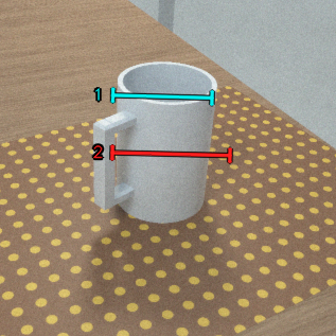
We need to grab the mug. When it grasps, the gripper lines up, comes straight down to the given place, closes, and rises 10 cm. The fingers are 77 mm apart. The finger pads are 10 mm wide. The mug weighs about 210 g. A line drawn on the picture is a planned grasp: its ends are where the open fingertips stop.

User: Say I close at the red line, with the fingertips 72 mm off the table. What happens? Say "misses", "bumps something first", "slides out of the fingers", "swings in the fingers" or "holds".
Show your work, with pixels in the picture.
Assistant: Open fingertips: [112, 152] and [229, 155]
Way in: a finger hits the mug at [106, 130].
Answer: bumps something first
